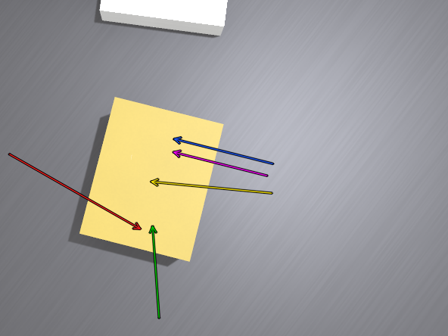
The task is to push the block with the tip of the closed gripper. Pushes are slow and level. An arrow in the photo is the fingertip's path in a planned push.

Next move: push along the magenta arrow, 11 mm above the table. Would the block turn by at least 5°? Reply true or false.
true
